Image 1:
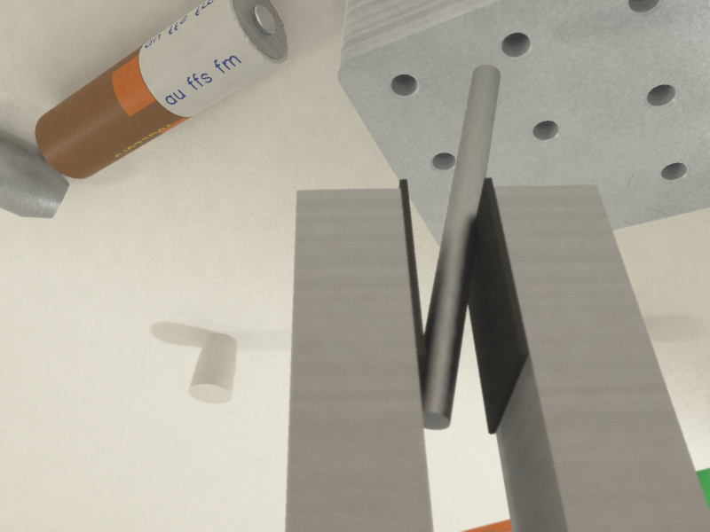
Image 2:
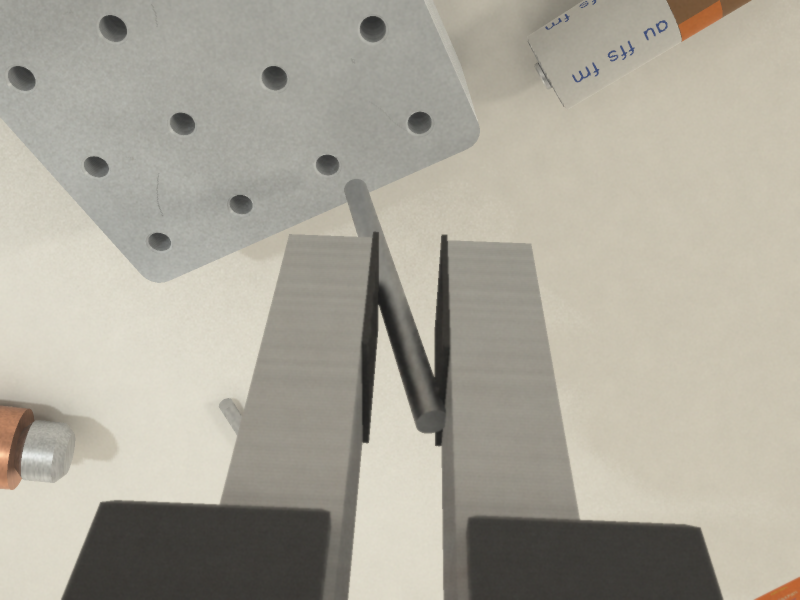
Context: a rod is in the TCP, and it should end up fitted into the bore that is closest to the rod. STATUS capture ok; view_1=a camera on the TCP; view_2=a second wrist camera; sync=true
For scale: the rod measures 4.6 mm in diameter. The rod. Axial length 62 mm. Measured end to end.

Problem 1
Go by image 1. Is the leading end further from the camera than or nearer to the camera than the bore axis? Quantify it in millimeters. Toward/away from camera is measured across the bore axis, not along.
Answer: 1.7 mm nearer
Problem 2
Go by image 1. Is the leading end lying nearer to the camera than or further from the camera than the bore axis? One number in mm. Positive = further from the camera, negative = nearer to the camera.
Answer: -1.7
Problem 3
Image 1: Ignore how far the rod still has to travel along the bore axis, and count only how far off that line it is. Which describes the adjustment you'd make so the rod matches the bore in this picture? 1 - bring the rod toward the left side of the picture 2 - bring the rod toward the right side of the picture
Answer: 2
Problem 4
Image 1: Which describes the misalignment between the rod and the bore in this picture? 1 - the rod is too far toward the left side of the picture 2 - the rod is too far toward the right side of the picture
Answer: 1
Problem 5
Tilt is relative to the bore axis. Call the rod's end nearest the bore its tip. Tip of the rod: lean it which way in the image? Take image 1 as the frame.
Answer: Left
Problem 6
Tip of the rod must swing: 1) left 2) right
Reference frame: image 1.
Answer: 1
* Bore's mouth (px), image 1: (516, 46)
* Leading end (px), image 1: (486, 76)
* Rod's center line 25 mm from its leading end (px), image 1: (468, 184)
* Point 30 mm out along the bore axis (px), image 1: (534, 170)
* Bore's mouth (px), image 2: (327, 166)
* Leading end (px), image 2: (355, 189)
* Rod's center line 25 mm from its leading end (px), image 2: (380, 263)
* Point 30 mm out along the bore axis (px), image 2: (324, 251)
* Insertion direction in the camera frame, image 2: [-0.06, -0.63, 0.77]
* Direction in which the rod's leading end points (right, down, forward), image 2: [-0.21, -0.62, 0.75]
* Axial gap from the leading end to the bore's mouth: 8.8 mm
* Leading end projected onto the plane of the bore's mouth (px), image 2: (355, 166)
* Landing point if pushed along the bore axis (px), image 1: (483, 44)
